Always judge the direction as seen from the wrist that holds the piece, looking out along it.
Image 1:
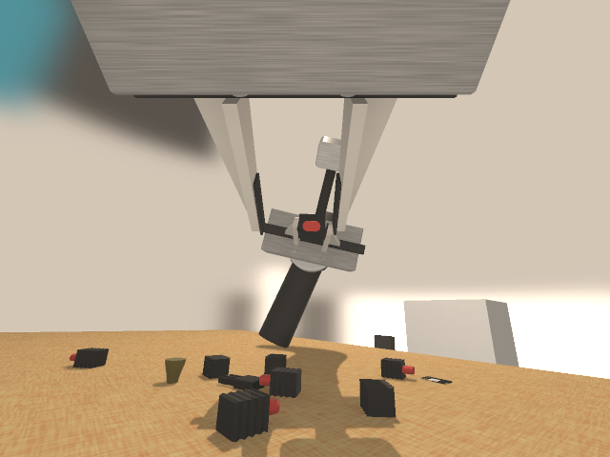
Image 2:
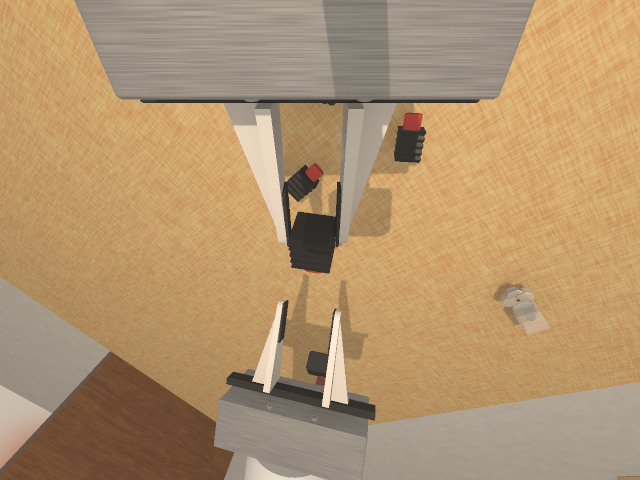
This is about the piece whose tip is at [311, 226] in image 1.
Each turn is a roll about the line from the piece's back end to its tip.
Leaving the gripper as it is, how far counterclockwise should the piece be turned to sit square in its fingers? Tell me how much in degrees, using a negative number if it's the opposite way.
11
